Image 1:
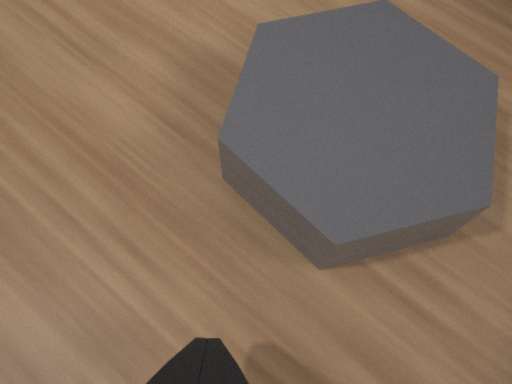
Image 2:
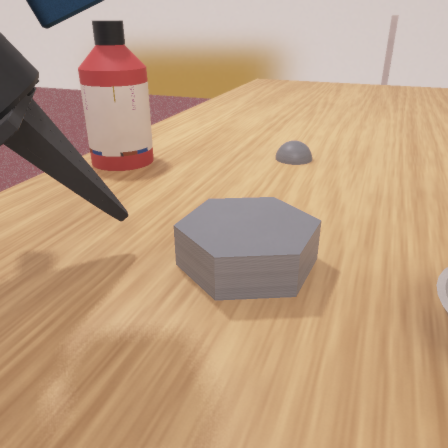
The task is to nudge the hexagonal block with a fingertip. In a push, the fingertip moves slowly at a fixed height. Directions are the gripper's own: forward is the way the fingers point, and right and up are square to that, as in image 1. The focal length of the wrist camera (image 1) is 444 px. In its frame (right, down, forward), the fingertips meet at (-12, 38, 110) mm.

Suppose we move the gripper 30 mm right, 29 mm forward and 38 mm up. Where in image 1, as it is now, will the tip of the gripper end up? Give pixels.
(321, 176)

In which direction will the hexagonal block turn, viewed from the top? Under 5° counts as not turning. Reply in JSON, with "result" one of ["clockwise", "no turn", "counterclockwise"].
{"result": "no turn"}

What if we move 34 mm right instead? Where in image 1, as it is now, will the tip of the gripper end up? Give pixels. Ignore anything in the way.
(344, 349)

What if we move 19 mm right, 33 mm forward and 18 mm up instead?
(280, 236)
